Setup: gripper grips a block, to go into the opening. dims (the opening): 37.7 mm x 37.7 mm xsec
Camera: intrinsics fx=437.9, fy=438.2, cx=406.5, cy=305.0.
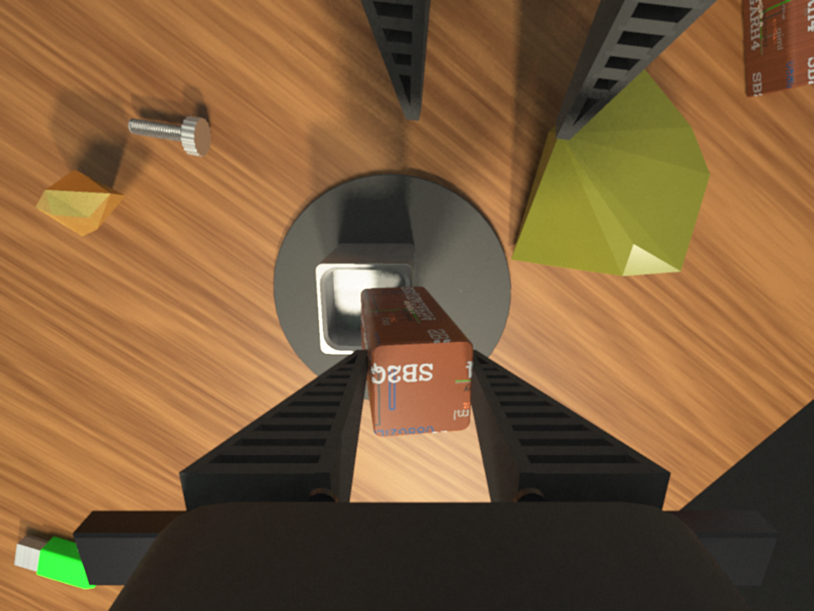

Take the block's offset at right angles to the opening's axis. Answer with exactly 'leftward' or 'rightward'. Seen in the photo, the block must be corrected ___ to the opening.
leftward
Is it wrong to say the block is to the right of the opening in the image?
No
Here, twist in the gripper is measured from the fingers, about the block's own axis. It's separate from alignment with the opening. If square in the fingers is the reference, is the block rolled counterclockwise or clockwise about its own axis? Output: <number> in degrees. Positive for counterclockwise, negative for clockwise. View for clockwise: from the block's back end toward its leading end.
0
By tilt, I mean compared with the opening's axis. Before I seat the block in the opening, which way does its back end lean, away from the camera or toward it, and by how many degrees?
Toward the camera, by 6 degrees.
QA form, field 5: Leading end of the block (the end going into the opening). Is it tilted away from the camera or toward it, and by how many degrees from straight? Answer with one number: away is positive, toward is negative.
6°
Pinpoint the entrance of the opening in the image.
(365,310)
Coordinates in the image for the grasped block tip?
(394,319)
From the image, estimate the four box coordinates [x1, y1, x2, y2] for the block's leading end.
[361, 287, 425, 350]
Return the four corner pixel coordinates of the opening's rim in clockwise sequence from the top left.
(322,270), (405,271), (405,348), (327,347)
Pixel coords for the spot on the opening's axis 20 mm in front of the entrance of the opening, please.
(359,325)
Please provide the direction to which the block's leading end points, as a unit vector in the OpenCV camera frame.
[-0.15, -0.26, 0.95]
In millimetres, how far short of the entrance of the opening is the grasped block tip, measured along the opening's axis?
3.3 mm
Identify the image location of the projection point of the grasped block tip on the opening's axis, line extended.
(364,312)
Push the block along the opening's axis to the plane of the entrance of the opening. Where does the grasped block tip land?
(394,316)
